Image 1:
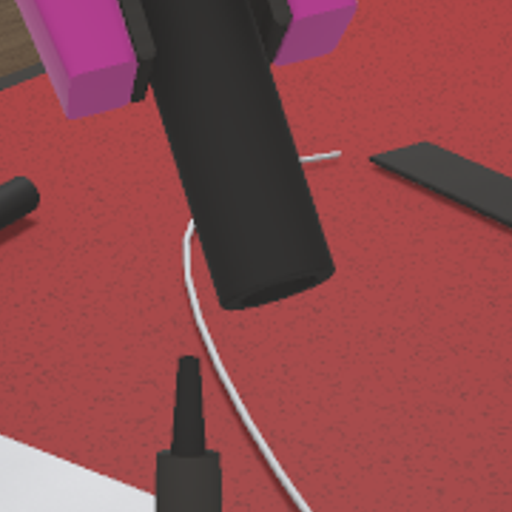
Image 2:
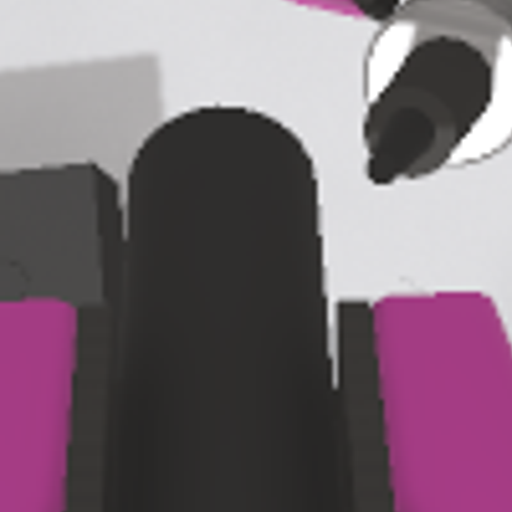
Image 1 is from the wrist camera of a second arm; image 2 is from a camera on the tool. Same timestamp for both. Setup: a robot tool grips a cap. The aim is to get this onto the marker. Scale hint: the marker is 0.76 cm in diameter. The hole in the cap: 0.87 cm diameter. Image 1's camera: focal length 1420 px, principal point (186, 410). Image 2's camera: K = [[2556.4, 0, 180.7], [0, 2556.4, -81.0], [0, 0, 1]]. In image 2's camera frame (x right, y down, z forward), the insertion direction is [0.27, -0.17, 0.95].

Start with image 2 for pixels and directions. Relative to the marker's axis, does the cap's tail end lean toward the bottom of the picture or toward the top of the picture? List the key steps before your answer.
Leading end at (222, 186)
30 mm back along its center line: (227, 461)
If it were straight, that would be at (83, 331)
The difference has a component of 129.4 px toward the bottom of the picture
At about 16.87 px/mm, that's 129.4 / 16.87 = 7.7 mm
Its tail end leans asin(7.7 / 30) = 15° that way, so its leading end points toward the top of the picture
So: down

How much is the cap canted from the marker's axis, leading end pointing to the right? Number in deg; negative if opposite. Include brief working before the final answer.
Leading end at (222, 186)
30 mm back along its center line: (227, 461)
If it were straight, that would be at (83, 331)
The difference has a component of 134.1 px to the right
At about 17.11 px/mm, that's 134.1 / 17.11 = 7.8 mm
Its tail end leans asin(7.8 / 30) = 15° that way, so its leading end points to the left
So: -15

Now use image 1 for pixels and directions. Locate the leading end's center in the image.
(278, 291)

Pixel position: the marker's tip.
(189, 356)

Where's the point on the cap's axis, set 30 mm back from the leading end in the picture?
(194, 27)

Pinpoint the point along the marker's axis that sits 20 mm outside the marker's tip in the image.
(190, 163)

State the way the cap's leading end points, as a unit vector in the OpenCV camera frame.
[0.29, 0.95, -0.10]

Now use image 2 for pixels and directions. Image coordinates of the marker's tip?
(381, 169)

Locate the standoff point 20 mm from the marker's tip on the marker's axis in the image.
(316, 255)

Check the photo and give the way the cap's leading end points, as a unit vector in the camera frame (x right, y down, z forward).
[0.00, -0.42, 0.91]

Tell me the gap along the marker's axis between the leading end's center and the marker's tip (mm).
6.9 mm

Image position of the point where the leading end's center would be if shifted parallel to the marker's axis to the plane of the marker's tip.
(247, 160)

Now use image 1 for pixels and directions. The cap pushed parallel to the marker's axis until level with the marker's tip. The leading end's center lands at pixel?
(277, 356)

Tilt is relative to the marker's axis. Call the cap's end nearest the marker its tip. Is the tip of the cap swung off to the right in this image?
Yes.

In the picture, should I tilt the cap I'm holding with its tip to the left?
Yes
